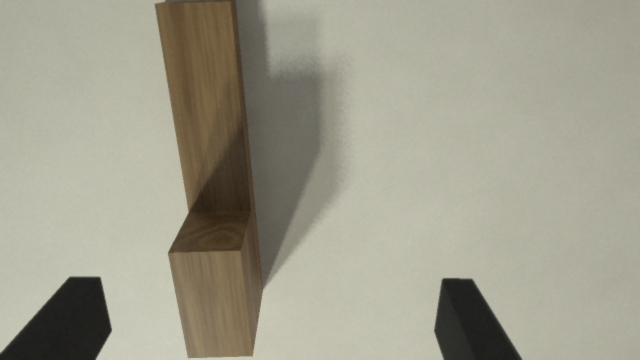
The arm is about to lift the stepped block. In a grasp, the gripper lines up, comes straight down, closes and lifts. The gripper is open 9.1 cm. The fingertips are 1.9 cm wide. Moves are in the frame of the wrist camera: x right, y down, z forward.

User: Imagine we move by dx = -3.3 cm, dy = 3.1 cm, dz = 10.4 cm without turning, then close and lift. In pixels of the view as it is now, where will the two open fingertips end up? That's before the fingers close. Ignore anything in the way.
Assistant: (137, 309) and (319, 310)

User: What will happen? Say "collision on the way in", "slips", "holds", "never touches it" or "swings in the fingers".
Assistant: holds
